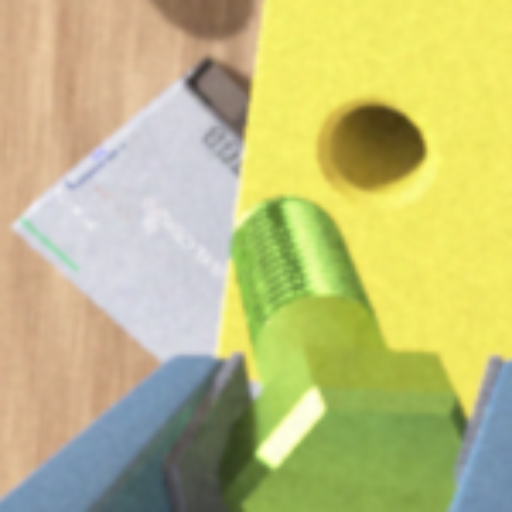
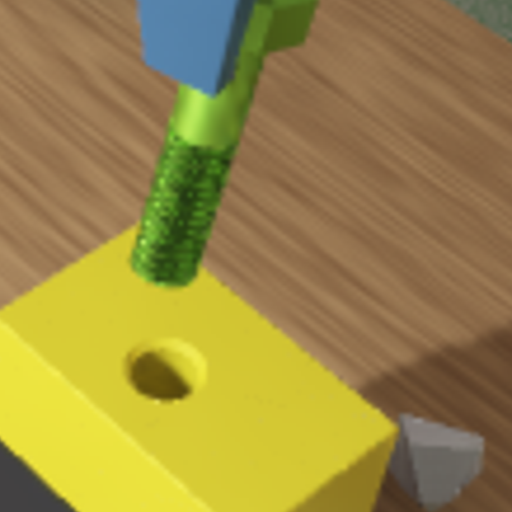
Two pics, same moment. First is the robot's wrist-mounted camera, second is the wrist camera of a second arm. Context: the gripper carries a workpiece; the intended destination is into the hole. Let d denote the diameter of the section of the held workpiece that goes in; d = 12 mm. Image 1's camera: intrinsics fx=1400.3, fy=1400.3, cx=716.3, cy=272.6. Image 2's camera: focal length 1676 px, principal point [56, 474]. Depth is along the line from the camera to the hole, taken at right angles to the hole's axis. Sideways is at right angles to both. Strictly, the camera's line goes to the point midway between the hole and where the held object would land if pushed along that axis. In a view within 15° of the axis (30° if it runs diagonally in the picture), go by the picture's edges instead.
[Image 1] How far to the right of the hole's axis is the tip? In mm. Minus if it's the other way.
-4.8
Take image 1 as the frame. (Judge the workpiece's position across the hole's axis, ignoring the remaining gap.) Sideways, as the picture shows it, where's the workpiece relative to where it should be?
Too far left
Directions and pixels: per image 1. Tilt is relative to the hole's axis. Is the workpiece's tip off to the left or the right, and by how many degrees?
The left, 16°
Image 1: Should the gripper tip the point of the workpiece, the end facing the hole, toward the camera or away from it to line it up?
Toward the camera
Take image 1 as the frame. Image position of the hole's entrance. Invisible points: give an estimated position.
[377, 154]
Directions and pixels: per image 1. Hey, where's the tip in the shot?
[286, 243]
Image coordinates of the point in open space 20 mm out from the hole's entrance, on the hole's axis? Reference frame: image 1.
[350, 213]
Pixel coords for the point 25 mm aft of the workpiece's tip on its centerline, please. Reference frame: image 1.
[317, 342]
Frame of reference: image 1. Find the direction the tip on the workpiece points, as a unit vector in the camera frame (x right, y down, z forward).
[-0.38, -0.39, 0.84]
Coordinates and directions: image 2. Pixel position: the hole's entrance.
[165, 369]
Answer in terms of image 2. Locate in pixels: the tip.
[162, 270]
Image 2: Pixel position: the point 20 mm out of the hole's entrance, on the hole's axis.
[176, 297]
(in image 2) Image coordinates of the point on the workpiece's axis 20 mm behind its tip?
[193, 167]
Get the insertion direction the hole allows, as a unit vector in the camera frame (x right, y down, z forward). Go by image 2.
[-0.04, 0.58, 0.81]
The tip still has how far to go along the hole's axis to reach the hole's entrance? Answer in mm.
30.6 mm
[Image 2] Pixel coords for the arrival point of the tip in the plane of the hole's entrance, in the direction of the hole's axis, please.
[146, 383]
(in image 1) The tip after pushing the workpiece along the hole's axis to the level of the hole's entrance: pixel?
[337, 147]
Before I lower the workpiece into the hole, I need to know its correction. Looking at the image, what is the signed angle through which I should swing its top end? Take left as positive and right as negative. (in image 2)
8°
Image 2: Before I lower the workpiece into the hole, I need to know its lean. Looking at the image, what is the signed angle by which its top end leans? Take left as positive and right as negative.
-8°
